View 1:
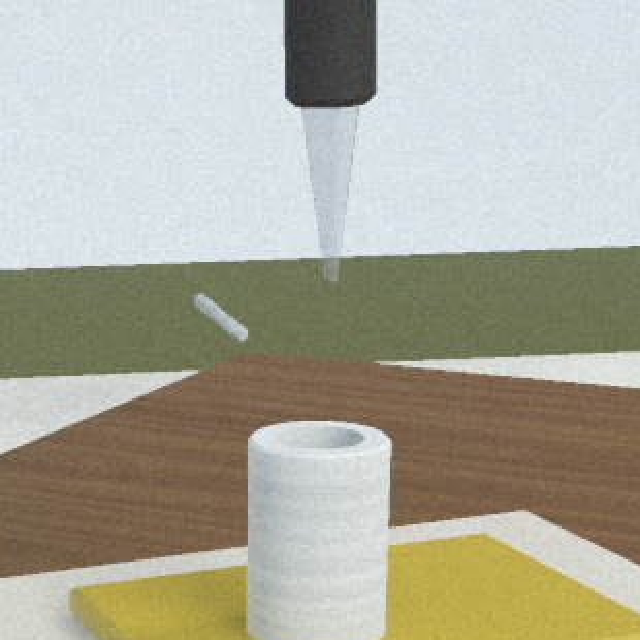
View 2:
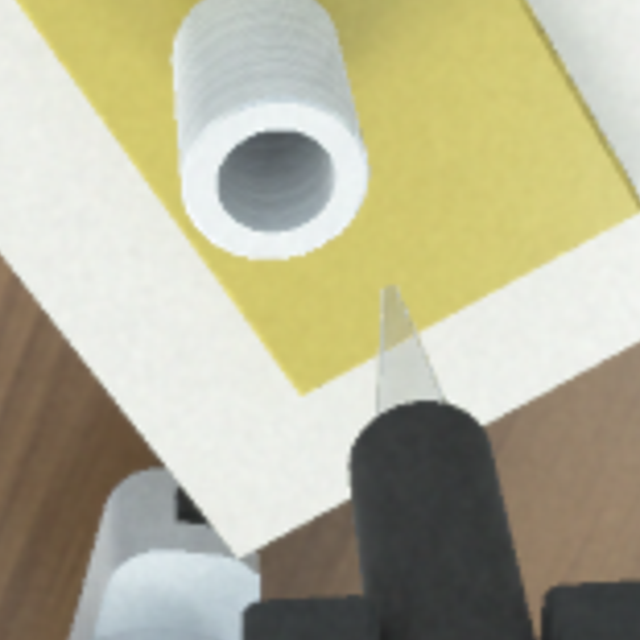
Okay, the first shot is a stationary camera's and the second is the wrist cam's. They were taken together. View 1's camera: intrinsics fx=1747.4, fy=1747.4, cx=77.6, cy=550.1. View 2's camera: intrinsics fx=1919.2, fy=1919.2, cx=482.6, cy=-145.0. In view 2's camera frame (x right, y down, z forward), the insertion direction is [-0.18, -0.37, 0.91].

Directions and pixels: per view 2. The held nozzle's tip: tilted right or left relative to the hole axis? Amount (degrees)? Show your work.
Tip at [390, 292]
30 mm back along its center line: [434, 539]
If it were straight, that would be at [451, 545]
The difference has a component of 15.7 px left
At about 14.72 px/mm, that's 15.7 / 14.72 = 1.1 mm
Its tail end leans asin(1.1 / 30) = 2° that way, so its tip points right
=> 2° right
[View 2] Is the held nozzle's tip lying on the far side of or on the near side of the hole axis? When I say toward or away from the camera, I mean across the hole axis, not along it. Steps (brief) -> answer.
View 2: tip at [390, 292], hole at [276, 181]
View 1: tip at [330, 281], hole at [319, 437]
Let g be the gap along the axis, d the offset away from view 2's camera, and s the offset to the right in view 2
s ≈ 7.7 mm
In view 2 it looks 10.5 mm out along the axis: 0.53 g + 0.85 d - 0.04 s = 10.5
In view 1 it looks 18.7 mm out along the axis: 0.97 g + 0.03 d + 0.25 s = 18.7
Solving: g = 17.2 mm, d = 2.0 mm
=> far side
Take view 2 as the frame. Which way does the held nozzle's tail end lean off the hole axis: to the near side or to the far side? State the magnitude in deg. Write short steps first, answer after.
Tip at [390, 292]
30 mm back along its center line: [434, 539]
If it were straight, that would be at [451, 545]
The difference has a component of 9.9 px to the near side
At about 11.41 px/mm, that's 9.9 / 11.41 = 0.9 mm
Its tail end leans asin(0.9 / 30) = 2° that way, so its tip points to the far side
=> 2° to the near side
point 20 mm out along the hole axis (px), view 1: [322, 269]
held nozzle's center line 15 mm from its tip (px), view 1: [330, 154]
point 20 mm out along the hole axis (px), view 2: [297, 312]
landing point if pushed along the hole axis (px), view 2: [364, 182]
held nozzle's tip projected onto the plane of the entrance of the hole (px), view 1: [327, 421]
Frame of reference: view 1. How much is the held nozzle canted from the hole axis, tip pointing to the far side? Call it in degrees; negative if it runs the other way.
2
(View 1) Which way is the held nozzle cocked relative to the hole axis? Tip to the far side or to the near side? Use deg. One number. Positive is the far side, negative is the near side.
2
